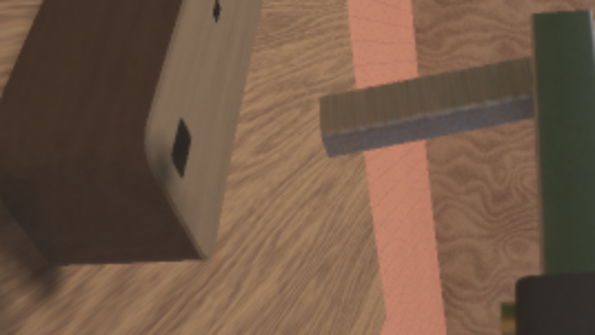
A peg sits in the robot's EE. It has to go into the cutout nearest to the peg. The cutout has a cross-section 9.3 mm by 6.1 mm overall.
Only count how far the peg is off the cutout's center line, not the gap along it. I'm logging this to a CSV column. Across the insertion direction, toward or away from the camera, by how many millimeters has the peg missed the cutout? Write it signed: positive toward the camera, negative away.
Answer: 4.9
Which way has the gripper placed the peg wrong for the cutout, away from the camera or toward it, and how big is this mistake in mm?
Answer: Toward the camera, 4.9 mm.
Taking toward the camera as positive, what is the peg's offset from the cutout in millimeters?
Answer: 4.9 mm
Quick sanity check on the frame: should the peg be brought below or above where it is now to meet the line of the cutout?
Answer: Below
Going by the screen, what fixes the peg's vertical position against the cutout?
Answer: Bring it lower
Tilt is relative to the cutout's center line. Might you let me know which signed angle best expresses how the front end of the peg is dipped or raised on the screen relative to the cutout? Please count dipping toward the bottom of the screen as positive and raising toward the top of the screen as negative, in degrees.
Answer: +6°
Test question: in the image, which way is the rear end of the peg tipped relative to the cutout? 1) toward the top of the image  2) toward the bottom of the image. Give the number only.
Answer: 1
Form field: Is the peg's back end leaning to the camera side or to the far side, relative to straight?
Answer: The back end leans 4° to the far side.
